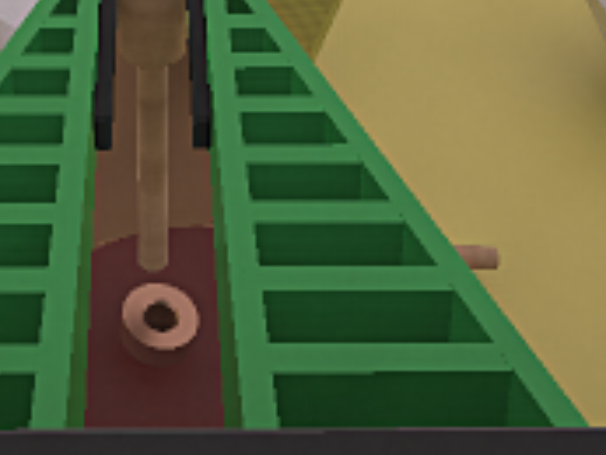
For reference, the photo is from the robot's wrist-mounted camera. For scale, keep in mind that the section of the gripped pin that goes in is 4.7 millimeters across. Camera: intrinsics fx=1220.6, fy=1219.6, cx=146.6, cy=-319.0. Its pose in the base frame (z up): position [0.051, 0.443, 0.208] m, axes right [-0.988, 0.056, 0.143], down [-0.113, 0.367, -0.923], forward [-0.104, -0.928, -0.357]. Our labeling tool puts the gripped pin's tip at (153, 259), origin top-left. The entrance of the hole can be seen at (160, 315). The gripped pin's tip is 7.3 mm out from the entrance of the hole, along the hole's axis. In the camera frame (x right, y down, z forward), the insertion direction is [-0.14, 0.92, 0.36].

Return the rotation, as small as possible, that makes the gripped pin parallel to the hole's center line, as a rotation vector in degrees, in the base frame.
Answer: [-1, -9, 0]
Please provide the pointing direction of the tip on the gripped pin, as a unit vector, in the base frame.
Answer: [-0.15, 0.01, -0.99]
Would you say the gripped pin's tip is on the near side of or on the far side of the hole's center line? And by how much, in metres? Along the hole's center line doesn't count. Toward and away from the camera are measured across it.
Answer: far side, 0.0034 m
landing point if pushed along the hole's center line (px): (146, 293)
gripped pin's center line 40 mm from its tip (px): (152, 50)
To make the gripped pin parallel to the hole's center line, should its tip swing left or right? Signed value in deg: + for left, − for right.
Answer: 8
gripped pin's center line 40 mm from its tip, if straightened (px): (192, 53)
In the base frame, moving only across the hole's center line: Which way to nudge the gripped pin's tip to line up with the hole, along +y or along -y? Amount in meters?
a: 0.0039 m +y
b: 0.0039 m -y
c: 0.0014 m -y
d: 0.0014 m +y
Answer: a
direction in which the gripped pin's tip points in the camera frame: [0.01, 0.93, 0.36]
